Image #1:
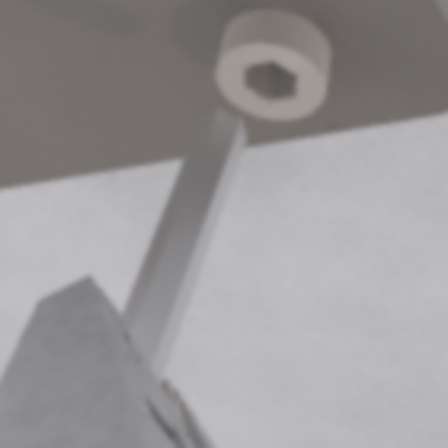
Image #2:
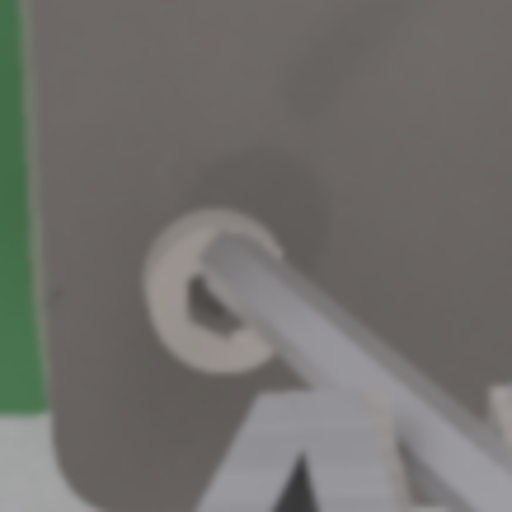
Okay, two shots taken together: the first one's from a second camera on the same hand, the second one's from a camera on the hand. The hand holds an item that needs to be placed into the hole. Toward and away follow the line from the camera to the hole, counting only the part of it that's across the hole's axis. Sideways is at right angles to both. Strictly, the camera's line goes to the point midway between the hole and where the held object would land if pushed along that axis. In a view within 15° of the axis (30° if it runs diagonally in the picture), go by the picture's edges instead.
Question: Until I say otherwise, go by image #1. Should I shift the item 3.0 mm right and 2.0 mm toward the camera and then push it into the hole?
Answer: Not yet. Swing the item's tail end 5 degrees right and 10 degrees away from the camera, pivoting on its tip. Turn it 16 degrees clockwise, as seen from its tail end. Then make that move, and push it straight in.
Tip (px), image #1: (223, 127)
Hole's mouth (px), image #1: (270, 82)
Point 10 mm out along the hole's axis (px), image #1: (254, 170)
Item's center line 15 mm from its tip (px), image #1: (181, 239)
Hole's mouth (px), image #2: (223, 299)
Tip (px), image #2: (229, 261)
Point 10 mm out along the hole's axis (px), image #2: (242, 347)
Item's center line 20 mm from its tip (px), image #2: (348, 365)
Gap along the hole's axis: 4.6 mm
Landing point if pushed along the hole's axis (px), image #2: (221, 241)
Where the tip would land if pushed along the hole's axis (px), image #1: (231, 89)
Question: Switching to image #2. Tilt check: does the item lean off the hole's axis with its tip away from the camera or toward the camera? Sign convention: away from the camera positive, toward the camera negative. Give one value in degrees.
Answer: -5
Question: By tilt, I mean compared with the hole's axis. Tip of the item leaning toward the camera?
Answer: Yes
